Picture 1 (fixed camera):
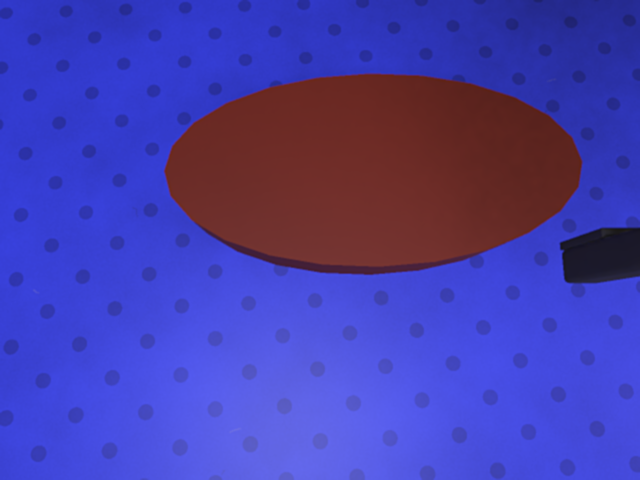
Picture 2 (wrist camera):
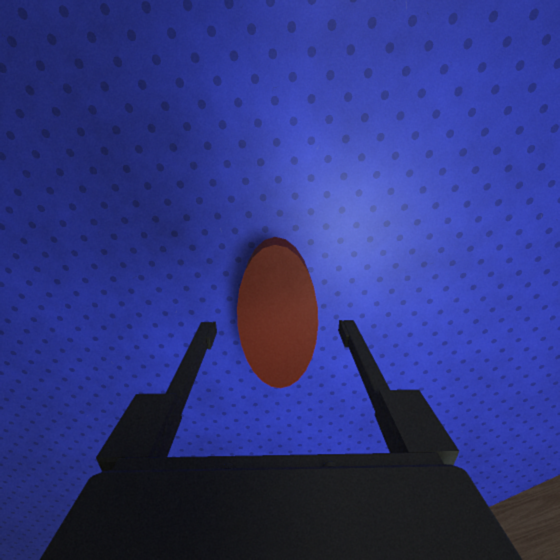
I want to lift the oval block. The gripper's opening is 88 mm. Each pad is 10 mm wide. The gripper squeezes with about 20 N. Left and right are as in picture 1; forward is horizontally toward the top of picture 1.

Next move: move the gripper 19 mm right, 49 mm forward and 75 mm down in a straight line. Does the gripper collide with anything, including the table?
Yes.
